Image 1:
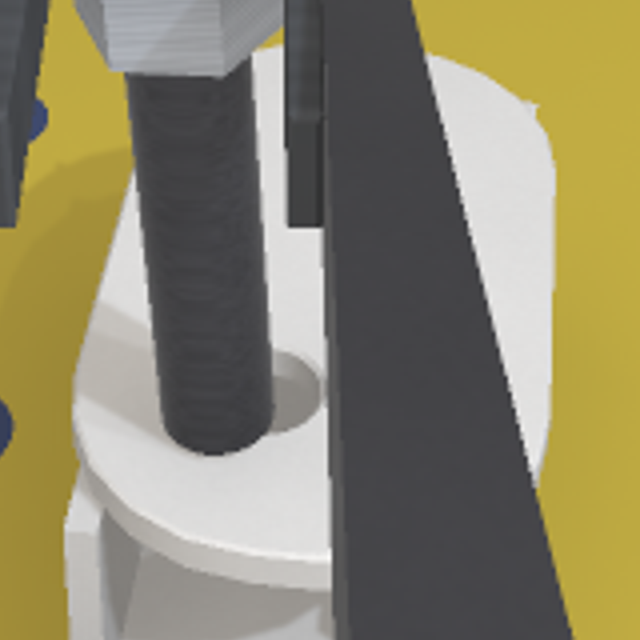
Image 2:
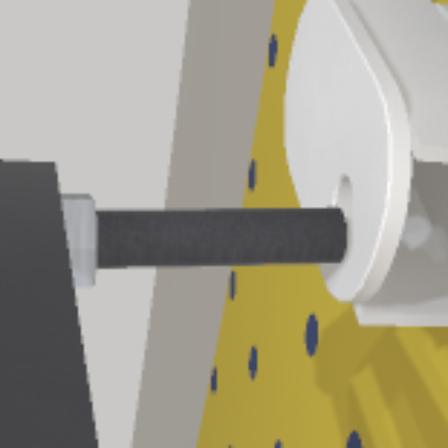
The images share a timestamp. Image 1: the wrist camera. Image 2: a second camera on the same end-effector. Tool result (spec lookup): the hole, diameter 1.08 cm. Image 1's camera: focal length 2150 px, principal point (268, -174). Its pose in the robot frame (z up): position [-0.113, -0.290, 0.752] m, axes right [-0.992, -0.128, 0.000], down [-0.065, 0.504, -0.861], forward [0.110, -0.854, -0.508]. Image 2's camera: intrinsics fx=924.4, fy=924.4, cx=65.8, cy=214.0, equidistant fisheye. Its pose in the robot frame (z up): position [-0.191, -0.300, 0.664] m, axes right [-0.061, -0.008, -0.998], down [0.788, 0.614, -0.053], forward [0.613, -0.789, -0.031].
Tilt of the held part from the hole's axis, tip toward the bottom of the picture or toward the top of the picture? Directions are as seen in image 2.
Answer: up

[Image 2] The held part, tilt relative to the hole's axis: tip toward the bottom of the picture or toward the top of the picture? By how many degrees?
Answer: 4° up

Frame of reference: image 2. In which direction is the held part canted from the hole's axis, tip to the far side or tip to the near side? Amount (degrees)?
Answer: 1° to the far side

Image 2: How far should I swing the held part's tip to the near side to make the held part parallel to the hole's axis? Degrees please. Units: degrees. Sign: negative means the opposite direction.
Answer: 1

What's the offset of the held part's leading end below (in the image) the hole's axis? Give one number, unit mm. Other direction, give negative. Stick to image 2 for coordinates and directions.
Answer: 5

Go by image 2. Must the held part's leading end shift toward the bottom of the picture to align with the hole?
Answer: no

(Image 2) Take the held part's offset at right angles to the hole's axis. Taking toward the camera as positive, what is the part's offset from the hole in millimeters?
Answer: 2 mm

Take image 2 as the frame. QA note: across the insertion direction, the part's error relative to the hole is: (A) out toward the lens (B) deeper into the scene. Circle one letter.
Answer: A
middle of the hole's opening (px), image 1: (261, 386)
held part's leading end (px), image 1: (218, 410)
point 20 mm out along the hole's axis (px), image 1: (261, 217)
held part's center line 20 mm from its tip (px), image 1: (203, 247)
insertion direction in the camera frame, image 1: [0.00, 0.86, 0.51]
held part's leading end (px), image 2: (337, 235)
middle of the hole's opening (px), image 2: (342, 206)
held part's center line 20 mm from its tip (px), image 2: (232, 237)
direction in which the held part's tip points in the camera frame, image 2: [1.00, -0.01, 0.05]
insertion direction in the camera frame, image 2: [1.00, 0.05, 0.03]
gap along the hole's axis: 1 mm
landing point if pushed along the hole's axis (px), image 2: (343, 235)
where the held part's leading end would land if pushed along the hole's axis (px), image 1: (218, 419)

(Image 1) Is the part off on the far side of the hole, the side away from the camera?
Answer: No
